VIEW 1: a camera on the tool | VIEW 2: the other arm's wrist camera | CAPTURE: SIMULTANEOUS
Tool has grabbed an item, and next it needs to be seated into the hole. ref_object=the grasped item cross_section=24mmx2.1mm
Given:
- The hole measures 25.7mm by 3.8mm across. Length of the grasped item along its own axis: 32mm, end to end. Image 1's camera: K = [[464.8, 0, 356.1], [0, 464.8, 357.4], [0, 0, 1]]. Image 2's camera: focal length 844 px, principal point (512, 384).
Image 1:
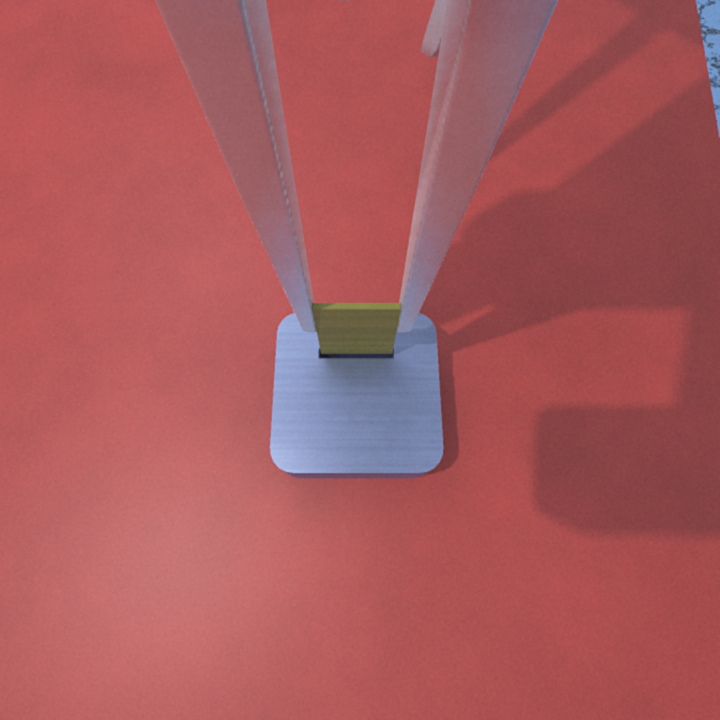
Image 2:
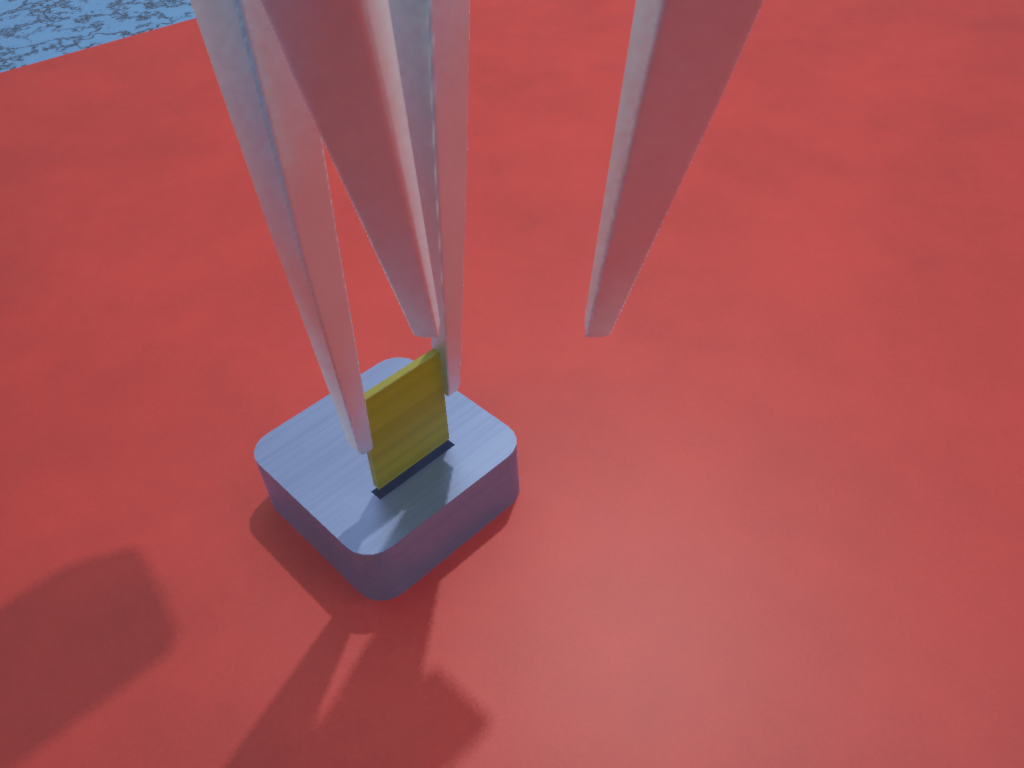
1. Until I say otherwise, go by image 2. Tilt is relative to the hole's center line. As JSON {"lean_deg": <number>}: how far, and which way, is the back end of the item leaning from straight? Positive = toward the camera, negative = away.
{"lean_deg": 2}
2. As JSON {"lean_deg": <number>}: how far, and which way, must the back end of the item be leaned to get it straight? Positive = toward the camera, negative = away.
{"lean_deg": -2}
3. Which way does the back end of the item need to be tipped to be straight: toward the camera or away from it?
The back end needs to be tipped away from the camera.
